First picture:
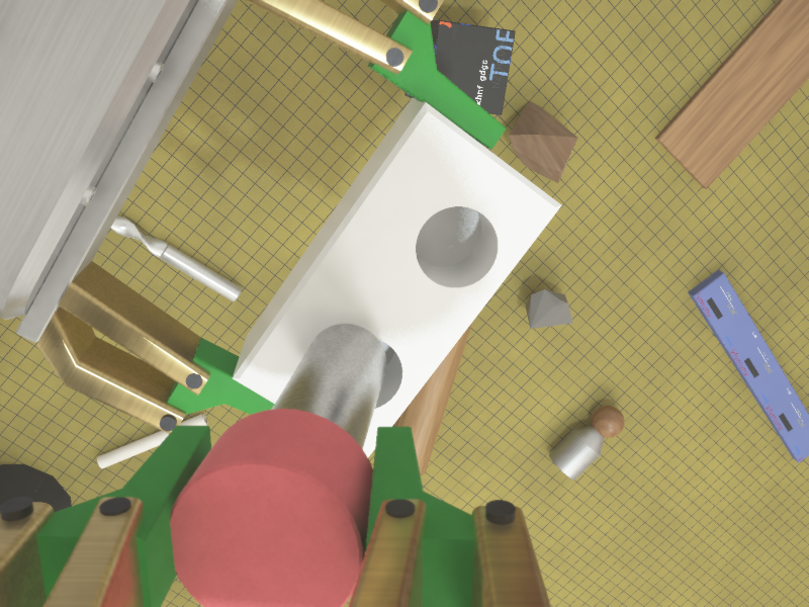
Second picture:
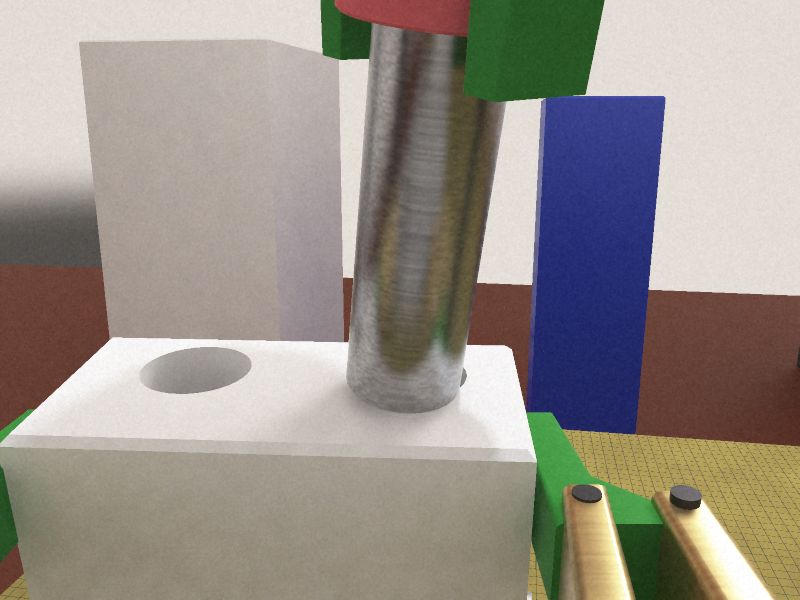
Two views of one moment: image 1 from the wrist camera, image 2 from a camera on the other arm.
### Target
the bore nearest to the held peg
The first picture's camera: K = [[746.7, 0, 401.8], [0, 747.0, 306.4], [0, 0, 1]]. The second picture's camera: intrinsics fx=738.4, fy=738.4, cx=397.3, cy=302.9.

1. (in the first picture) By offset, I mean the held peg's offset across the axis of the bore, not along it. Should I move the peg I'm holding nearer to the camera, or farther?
I should move it farther.
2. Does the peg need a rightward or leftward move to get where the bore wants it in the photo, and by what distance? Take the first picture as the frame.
Rightward, 4.1 mm
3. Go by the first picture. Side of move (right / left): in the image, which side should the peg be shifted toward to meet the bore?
Right
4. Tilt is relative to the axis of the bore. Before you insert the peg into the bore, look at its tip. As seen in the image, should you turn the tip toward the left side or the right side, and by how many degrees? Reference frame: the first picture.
The left side, 10 degrees
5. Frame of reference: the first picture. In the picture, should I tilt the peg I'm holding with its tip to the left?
Yes
